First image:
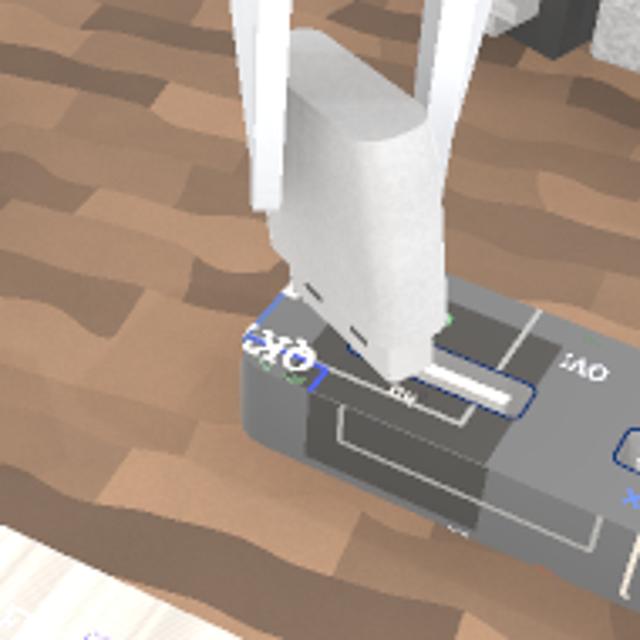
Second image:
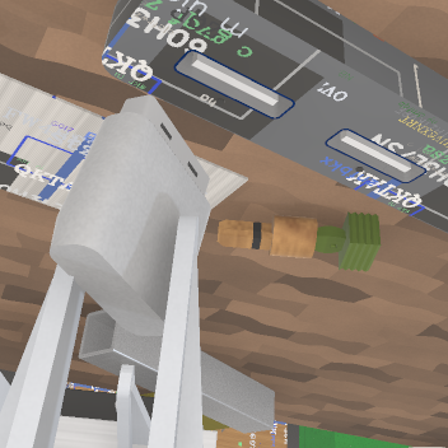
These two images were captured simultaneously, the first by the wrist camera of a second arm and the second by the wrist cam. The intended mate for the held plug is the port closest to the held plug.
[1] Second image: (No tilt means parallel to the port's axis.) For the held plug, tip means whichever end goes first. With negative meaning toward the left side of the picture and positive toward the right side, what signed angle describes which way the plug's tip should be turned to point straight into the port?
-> -9°

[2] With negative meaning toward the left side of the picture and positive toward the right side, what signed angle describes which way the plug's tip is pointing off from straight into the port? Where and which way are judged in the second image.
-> +9°

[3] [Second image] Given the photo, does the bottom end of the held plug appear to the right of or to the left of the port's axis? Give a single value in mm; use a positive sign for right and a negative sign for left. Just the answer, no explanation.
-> -13

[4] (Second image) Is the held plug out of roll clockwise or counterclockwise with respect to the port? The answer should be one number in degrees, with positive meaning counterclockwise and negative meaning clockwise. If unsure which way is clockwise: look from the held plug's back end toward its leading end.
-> -30

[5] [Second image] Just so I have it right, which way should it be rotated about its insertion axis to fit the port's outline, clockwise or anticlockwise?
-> Anticlockwise

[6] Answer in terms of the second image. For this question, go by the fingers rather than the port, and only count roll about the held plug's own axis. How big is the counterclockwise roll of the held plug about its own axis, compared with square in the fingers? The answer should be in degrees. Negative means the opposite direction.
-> +26

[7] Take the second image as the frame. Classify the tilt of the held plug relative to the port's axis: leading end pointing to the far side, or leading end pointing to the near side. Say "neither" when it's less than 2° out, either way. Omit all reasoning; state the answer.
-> far side

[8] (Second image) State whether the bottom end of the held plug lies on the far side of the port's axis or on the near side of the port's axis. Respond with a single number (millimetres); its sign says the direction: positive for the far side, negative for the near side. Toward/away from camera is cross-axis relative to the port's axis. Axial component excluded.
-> +6

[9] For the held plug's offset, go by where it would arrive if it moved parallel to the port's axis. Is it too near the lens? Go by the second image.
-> No
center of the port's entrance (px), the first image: (440, 368)
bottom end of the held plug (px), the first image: (360, 324)
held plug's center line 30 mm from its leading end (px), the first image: (341, 138)
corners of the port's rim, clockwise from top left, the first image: (369, 320), (536, 389), (515, 419), (346, 349)
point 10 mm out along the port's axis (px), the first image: (448, 319)
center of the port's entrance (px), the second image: (235, 86)
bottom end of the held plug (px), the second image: (169, 141)
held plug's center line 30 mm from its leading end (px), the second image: (126, 256)
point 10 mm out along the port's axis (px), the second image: (232, 120)
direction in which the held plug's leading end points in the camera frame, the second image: [0.18, -0.70, 0.69]
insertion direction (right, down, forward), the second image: [0.04, -0.77, 0.64]
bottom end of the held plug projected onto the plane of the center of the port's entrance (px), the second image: (177, 95)
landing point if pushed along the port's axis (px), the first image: (353, 391)

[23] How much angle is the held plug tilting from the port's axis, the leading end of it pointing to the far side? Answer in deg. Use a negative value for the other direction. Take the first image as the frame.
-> -3

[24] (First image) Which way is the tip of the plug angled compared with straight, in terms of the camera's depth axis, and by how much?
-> Toward the camera, 3°

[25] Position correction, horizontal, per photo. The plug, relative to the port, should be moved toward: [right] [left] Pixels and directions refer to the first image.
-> Right

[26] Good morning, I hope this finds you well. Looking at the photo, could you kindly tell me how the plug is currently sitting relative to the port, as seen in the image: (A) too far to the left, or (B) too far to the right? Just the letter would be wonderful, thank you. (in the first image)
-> A
